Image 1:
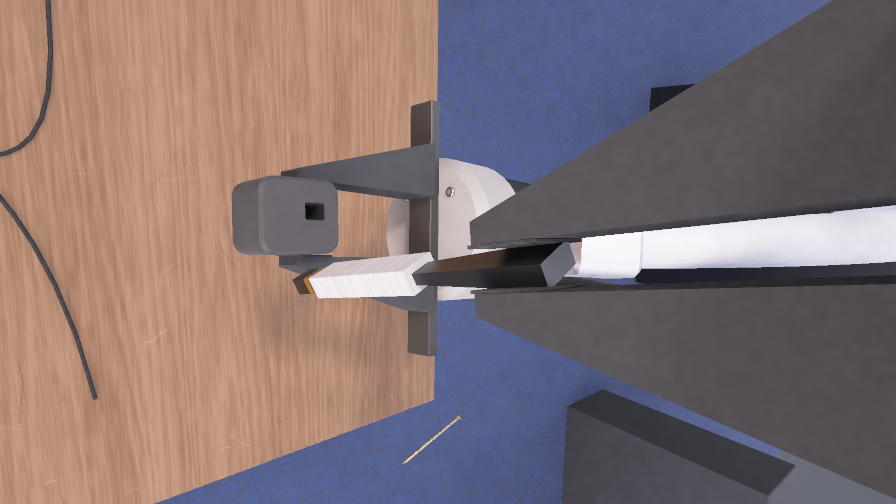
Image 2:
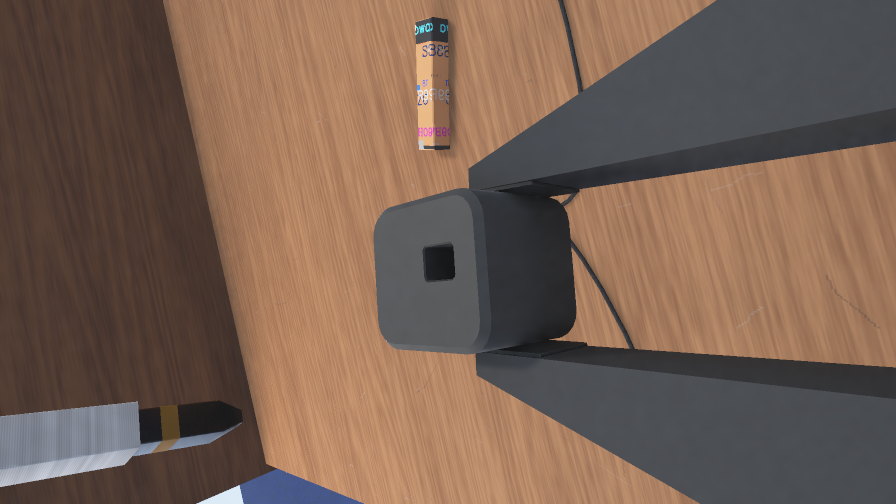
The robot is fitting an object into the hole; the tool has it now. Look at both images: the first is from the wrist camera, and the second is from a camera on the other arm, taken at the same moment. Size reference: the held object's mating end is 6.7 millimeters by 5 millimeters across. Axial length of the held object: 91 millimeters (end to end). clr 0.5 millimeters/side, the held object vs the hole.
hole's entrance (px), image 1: (315, 211)
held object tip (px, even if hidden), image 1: (298, 282)
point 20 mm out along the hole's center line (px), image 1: (345, 208)
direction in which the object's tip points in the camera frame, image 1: [-0.71, 0.08, 0.70]
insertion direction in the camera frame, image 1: [-0.69, 0.00, 0.72]
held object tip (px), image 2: (239, 418)
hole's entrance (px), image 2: (438, 262)
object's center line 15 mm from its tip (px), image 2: (135, 433)
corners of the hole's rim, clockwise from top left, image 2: (423, 247), (452, 242), (454, 278), (425, 281)
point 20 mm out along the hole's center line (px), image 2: (334, 264)
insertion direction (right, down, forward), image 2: [0.75, 0.00, 0.66]
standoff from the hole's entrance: 27.0 mm
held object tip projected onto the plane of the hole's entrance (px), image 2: (376, 389)
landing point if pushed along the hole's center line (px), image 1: (259, 279)
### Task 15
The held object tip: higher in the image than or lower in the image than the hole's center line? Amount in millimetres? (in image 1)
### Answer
23.1 mm lower
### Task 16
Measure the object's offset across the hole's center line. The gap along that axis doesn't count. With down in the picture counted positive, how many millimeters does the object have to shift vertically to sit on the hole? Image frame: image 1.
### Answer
-23.1 mm
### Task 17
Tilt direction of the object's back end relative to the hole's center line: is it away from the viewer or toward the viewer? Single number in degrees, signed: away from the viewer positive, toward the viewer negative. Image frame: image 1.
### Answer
2
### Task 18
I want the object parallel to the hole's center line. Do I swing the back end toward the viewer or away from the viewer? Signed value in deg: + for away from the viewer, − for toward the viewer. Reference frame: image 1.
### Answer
-2
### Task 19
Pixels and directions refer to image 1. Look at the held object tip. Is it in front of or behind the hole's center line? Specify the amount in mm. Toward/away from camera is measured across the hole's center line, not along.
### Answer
21.9 mm in front
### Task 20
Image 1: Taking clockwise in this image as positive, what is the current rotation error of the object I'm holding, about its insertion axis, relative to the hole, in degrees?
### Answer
-26°
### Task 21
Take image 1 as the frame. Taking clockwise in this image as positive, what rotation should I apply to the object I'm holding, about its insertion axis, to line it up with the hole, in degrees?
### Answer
+26°
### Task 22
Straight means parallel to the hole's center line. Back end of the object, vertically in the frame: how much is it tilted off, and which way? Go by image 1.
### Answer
4°, up
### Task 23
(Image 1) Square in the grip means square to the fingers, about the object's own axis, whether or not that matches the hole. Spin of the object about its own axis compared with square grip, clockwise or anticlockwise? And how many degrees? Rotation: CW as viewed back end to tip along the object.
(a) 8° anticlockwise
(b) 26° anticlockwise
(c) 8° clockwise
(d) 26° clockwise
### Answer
b
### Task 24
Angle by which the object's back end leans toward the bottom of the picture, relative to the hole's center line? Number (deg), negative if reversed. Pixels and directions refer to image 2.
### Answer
-4
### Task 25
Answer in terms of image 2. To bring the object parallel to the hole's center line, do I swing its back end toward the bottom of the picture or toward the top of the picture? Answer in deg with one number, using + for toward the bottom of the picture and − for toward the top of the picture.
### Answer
4
